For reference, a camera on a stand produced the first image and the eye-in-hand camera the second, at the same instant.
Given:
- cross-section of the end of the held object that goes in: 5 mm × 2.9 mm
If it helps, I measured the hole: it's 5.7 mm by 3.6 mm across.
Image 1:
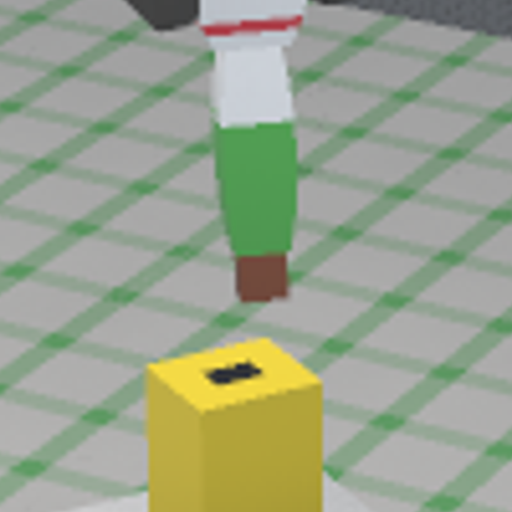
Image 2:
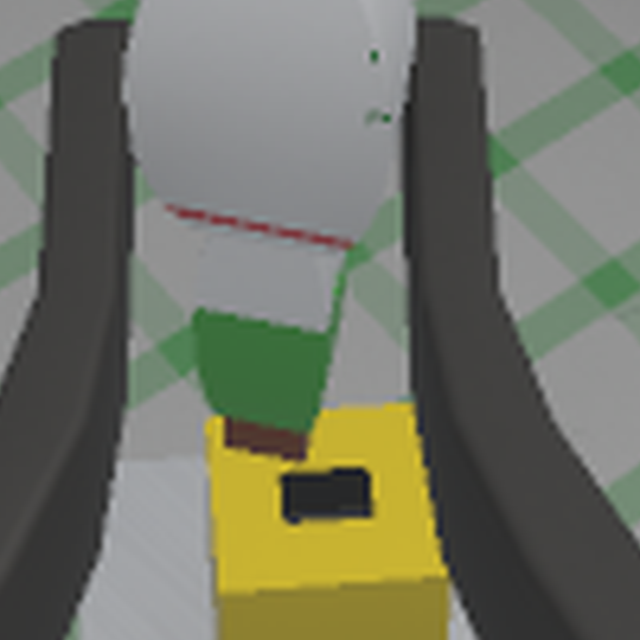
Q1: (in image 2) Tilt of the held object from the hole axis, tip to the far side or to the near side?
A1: Far side
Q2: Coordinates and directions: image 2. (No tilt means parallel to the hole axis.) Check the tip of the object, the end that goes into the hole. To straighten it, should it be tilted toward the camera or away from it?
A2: Toward the camera
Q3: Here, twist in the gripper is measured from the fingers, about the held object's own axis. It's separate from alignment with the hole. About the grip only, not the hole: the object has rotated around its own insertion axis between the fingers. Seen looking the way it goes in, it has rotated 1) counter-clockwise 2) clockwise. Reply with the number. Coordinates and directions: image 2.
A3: 2
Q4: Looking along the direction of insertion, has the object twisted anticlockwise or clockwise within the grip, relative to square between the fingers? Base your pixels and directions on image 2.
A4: clockwise
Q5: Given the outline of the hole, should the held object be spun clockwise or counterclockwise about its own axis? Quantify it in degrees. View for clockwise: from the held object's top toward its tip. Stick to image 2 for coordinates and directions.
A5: Counterclockwise, 17 degrees
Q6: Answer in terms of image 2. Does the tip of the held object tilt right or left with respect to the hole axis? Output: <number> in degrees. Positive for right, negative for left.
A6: 0
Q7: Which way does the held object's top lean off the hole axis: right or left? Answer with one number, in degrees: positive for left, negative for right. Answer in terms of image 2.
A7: 0
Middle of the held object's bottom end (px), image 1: (262, 297)
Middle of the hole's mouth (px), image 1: (233, 373)
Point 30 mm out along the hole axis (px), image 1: (229, 97)
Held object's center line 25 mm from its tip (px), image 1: (249, 57)
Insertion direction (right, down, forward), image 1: [-0.02, 0.83, 0.56]
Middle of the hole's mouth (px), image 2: (326, 494)
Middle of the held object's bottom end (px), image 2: (269, 434)
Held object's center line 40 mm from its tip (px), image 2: (270, 70)
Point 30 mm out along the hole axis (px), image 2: (333, 210)
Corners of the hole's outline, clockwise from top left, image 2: (278, 472), (368, 465), (375, 517), (283, 524)
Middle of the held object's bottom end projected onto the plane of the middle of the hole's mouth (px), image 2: (269, 501)
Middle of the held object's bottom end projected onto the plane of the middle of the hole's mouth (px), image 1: (263, 365)
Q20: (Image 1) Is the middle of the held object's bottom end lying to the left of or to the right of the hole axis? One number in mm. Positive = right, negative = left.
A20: +3.1
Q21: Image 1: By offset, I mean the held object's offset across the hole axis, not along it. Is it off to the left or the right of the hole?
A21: right
